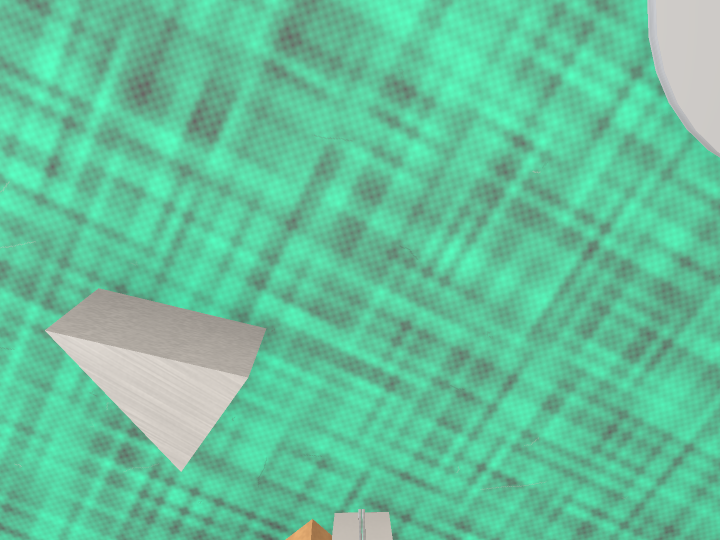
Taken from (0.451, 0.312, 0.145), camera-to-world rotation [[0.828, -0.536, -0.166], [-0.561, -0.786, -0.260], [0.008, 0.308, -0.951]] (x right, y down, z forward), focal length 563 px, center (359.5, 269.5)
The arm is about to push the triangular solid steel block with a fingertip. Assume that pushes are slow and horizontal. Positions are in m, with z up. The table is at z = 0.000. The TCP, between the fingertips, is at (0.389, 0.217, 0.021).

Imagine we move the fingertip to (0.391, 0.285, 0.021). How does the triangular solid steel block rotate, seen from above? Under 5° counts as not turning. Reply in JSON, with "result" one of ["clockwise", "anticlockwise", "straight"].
{"result": "anticlockwise"}

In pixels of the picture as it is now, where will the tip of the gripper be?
(212, 333)

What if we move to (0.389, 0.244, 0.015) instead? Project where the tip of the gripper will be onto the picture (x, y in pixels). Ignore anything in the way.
(304, 440)

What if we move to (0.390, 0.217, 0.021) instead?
(365, 524)

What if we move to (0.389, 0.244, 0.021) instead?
(303, 457)
